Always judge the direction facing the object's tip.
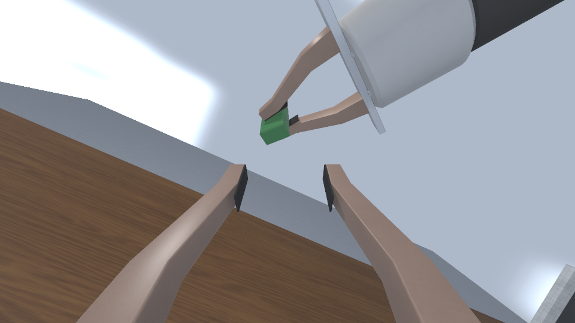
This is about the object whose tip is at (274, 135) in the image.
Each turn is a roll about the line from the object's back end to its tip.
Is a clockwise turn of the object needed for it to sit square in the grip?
no

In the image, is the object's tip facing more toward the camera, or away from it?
toward

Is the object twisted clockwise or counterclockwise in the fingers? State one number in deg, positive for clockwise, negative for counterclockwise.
10
